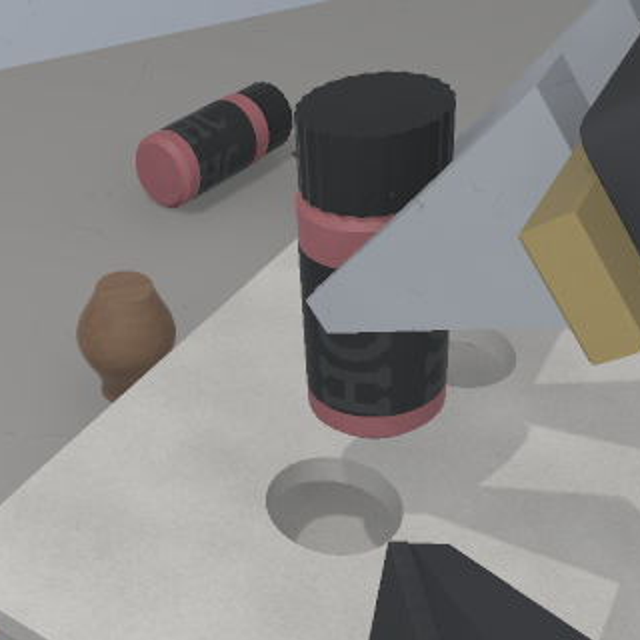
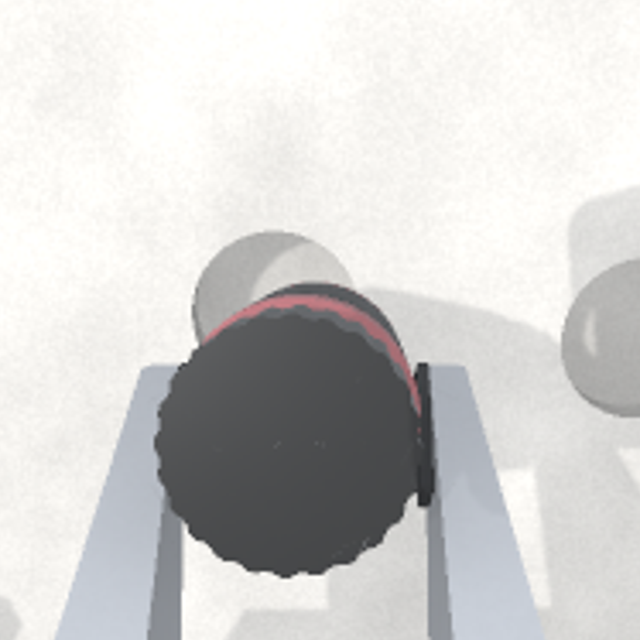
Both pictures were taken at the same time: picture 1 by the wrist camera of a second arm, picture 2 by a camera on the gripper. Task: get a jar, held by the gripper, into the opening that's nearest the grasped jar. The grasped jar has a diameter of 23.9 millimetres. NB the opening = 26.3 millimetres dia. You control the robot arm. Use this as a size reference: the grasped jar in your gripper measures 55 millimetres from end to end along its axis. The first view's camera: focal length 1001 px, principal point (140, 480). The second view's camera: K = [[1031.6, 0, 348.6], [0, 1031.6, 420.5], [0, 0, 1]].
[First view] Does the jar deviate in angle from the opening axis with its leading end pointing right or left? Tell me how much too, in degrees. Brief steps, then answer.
Leading end at (376, 402)
50 mm back along its center line: (373, 136)
If it were straight, that would be at (427, 139)
The difference has a component of 53.7 px left
At about 7.0 px/mm, that's 53.7 / 7.0 = 7.7 mm
Its tail end leans asin(7.7 / 50) = 9° that way, so its leading end points right
=> 9° right

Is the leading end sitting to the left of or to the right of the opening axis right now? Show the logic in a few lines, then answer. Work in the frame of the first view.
Leading end at (376, 402), opening at (334, 503)
Gap along the axis ≈ 22.0 mm
Pushed straight in, it lands at (359, 488)
Its miss has a component of 22.1 px right
Scale that way ≈ 5.26 px/mm
Offset = 22.1 / 5.26 = 4.2 mm
=> Right

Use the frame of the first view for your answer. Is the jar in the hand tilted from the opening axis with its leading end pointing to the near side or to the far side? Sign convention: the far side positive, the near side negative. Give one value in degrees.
-1

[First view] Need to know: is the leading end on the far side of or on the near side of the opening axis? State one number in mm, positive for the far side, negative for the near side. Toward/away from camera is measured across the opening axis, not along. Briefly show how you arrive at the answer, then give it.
The first view: leading end at (376, 402), opening at (334, 503)
The second view: leading end at (316, 369), opening at (276, 315)
Let g be the gap along the axis, d the offset away from the first view's camera, and s the offset to the right in the first view
s ≈ 4.2 mm
In the first view it looks 19.2 mm out along the axis: 0.7 g + 0.71 d - 0.01 s = 19.2
In the second view it looks 6.8 mm across the axis (right is positive): 0.88 d + 0.48 s = 6.8
Solving: g = 22.0 mm, d = 5.4 mm
=> 5.4
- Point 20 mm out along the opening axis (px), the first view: (347, 426)
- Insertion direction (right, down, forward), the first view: [0.02, 0.71, 0.71]
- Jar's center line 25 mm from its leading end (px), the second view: (306, 396)
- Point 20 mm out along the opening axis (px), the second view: (269, 347)
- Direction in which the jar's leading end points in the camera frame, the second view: [0.01, -0.17, 0.99]
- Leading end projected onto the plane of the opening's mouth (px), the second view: (317, 331)
